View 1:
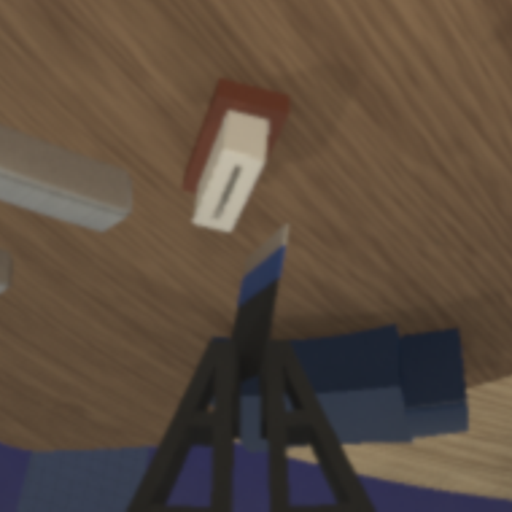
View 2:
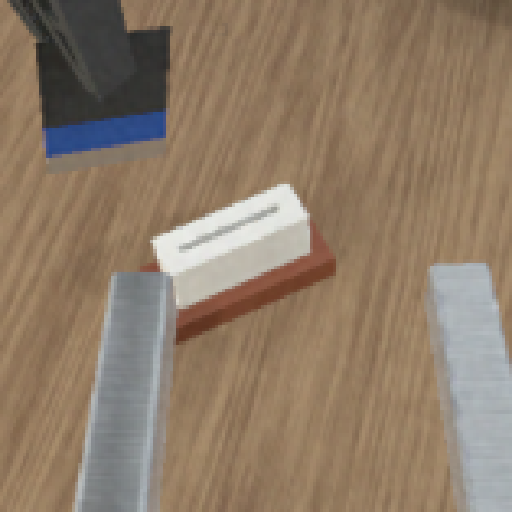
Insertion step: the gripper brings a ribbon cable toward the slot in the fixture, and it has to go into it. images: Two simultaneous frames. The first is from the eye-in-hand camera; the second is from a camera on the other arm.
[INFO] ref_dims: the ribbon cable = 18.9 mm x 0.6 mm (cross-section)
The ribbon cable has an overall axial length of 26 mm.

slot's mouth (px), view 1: (226, 194)
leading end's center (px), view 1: (266, 242)
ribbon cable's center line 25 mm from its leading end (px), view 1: (241, 375)
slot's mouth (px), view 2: (229, 227)
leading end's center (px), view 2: (107, 163)
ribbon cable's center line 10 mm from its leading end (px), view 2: (106, 118)
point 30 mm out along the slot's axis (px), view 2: (207, 111)
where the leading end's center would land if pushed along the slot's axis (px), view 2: (134, 242)
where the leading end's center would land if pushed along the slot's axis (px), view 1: (272, 152)
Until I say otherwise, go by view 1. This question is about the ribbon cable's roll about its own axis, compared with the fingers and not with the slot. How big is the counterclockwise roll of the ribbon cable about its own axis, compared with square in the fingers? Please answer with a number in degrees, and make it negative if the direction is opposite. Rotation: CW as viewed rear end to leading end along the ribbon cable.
-22
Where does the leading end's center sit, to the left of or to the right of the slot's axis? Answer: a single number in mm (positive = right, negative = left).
8.4
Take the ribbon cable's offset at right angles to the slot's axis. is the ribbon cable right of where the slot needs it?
yes
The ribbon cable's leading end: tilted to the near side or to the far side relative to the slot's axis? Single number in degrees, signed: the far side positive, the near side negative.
-10
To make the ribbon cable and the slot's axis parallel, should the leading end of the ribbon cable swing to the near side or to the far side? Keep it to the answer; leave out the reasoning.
far side
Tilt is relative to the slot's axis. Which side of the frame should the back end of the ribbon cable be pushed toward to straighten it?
Right
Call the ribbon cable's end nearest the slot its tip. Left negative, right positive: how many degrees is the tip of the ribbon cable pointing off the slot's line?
5°
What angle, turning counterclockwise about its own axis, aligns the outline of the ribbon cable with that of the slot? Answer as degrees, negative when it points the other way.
6
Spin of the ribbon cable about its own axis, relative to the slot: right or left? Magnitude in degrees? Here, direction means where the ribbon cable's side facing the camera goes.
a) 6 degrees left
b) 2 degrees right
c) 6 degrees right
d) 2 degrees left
c
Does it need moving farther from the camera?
Yes.
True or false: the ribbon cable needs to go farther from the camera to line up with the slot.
True
